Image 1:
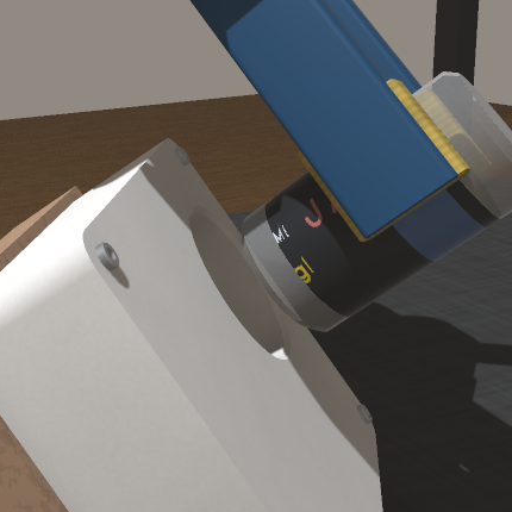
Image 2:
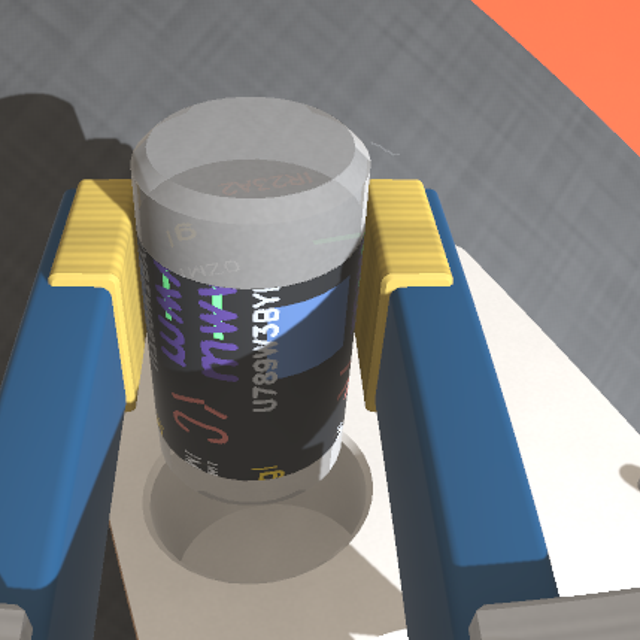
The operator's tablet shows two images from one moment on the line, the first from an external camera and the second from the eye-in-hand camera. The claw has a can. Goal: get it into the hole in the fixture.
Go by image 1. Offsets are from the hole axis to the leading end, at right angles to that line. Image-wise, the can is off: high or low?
Low
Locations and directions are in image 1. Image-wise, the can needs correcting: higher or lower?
Higher
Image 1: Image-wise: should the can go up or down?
Up
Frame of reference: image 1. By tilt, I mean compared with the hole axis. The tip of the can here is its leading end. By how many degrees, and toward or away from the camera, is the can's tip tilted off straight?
5.7 degrees, away from the camera.
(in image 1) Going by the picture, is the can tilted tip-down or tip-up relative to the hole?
tip-down
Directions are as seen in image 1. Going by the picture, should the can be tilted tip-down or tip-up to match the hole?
tip-up
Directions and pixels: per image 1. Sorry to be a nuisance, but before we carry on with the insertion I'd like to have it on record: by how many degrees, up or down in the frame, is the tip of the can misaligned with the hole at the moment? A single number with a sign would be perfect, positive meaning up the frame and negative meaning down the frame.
-3.7°
